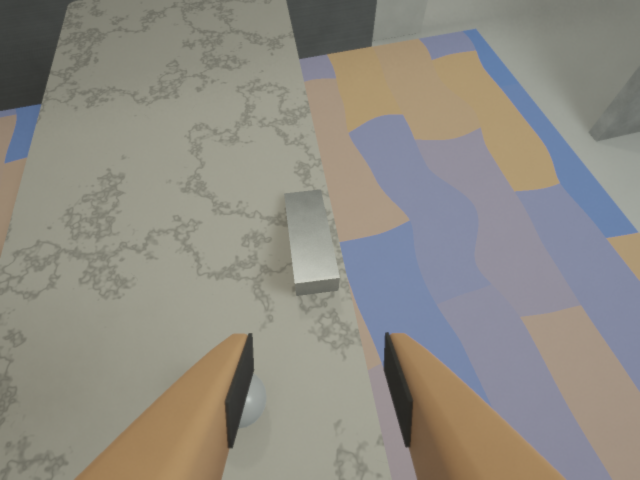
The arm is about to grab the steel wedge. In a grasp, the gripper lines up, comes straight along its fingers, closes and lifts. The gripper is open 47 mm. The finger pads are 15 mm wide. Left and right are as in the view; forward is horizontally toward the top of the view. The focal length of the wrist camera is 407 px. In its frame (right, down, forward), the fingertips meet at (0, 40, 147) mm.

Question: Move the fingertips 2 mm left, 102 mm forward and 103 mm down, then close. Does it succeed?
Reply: Yes

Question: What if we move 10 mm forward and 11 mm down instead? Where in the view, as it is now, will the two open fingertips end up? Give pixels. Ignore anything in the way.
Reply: (259, 334) and (378, 333)

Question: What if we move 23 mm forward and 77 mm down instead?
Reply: (276, 348) and (361, 347)
